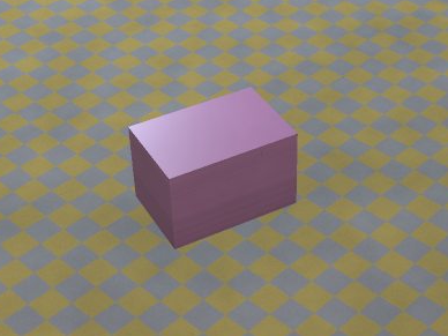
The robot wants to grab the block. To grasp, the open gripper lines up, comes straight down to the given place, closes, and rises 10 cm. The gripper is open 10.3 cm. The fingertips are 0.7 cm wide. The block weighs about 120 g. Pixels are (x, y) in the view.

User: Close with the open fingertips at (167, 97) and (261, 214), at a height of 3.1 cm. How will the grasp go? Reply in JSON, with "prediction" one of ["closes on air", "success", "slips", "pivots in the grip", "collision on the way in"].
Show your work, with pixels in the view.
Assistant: Way in: clear.
The fingers overlap it by 1.2 cm from their tips.
Width at the pads: 4.4 cm
Once gripped, the pads press on it head-on.
Weight: about 120 g
Center of mass: (214, 165), 0.2 cm horizontally from the middle of where it's gripped
The pads can hold that.
Answer: {"prediction": "success"}
